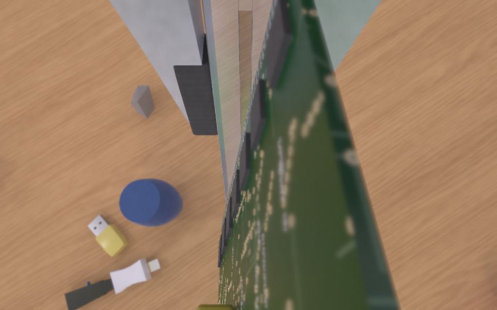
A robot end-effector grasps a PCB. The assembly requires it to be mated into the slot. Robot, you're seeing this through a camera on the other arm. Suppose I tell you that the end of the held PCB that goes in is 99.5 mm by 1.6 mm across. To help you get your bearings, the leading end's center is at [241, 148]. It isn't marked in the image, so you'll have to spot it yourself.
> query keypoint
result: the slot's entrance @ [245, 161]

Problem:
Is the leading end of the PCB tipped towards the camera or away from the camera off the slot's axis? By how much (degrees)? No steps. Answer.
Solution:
1° away

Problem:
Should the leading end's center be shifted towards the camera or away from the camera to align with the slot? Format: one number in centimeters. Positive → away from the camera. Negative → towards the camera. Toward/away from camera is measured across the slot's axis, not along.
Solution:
1.4

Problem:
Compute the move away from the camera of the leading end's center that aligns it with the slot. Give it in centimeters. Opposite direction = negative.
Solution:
1.4

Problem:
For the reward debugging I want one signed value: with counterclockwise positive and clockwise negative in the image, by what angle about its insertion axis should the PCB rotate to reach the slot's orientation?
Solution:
9°

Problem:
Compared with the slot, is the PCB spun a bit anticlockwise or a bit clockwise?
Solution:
clockwise

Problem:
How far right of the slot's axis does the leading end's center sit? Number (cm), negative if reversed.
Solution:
-0.1

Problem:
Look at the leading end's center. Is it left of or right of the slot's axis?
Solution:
Left

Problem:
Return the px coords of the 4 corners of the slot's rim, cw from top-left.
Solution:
[238, 18], [252, 18], [248, 221], [242, 221]

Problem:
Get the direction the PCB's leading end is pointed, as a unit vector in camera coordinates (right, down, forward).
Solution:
[0.00, -0.80, 0.60]

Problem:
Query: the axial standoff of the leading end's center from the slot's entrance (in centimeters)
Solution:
0.5

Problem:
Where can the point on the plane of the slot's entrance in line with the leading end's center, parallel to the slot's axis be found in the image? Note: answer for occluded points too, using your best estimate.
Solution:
[241, 134]

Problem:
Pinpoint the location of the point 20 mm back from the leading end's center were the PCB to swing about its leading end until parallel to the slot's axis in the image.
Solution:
[240, 216]
